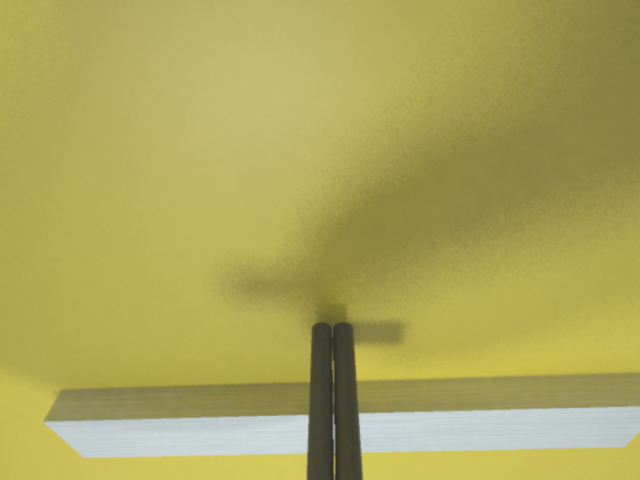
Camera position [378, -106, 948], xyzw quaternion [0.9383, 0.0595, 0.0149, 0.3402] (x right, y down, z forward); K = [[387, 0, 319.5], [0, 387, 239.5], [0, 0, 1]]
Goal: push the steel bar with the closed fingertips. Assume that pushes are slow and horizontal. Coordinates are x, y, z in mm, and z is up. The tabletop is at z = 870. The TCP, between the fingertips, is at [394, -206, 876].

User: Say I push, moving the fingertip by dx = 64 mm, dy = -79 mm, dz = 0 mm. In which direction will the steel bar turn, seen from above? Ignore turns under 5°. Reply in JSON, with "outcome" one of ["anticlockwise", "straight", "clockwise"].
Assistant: {"outcome": "clockwise"}

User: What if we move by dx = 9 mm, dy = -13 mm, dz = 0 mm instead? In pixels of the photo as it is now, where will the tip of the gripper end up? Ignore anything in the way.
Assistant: [354, 370]
